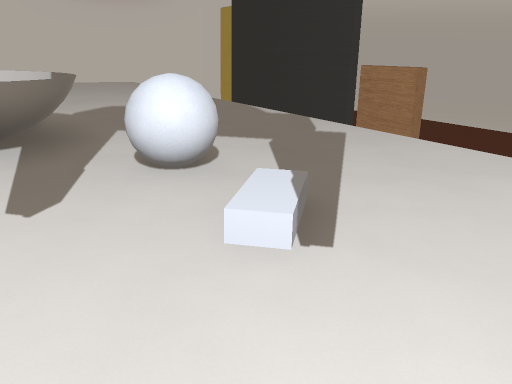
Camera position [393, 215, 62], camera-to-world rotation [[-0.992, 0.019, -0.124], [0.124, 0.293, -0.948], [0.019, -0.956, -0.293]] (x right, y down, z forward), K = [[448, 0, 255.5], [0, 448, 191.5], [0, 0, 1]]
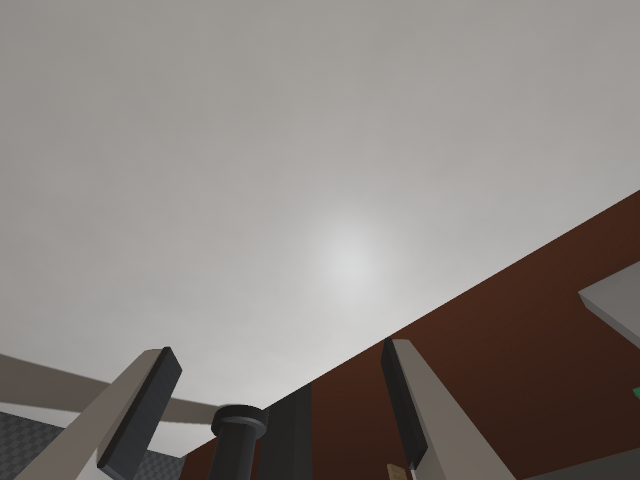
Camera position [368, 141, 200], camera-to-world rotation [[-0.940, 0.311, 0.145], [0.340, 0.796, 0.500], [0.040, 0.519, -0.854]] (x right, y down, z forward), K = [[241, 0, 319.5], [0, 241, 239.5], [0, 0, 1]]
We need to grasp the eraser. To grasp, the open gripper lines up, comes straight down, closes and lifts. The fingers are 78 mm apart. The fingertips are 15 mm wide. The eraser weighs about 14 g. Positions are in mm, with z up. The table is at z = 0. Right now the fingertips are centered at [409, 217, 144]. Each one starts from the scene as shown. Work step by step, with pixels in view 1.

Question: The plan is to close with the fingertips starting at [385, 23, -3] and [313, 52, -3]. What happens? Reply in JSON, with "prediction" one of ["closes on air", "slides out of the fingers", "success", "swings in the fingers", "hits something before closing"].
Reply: Open fingertips: [217, 204] and [397, 223]
Their height above the table: -3 mm
Way in: a finger hits the table at [398, 211].
Answer: {"prediction": "hits something before closing"}

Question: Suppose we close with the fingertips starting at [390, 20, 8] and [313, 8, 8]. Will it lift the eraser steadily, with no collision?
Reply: Open fingertips: [205, 179] and [361, 170]
Their height above the table: 8 mm
Way in: clear.
The fingers overlap it by 4 mm from their tips.
They only catch its edge, so the first finger pushes it aside.
Answer: No.

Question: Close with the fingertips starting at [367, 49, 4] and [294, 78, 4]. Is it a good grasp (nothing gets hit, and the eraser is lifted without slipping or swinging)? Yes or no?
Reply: Open fingertips: [266, 208] and [479, 229]
Their height above the table: 4 mm
Way in: a finger hits the eraser at [261, 193].
Answer: No
